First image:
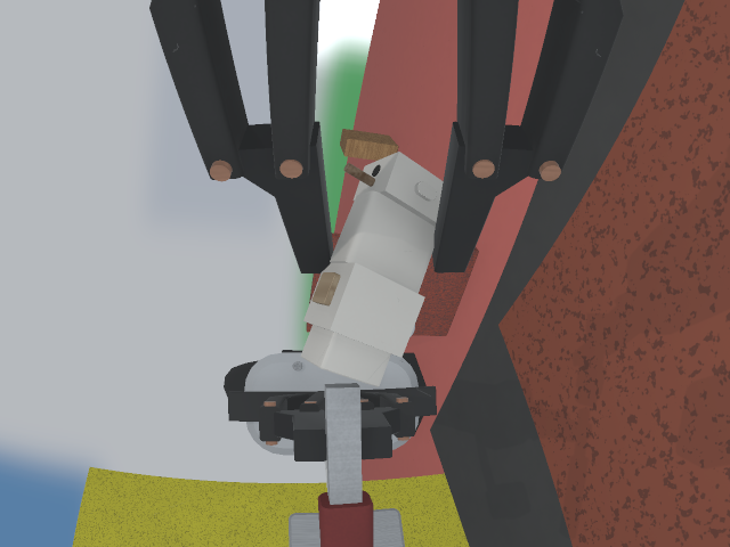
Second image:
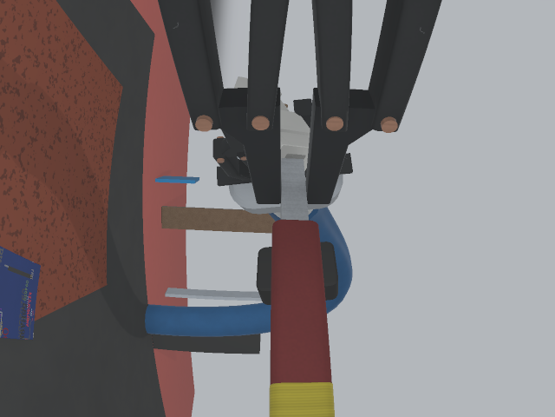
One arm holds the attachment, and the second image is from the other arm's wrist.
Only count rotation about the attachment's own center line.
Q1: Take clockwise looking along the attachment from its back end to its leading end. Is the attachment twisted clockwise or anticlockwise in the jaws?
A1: anticlockwise
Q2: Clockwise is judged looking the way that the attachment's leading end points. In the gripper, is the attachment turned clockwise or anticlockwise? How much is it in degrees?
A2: 32 degrees anticlockwise
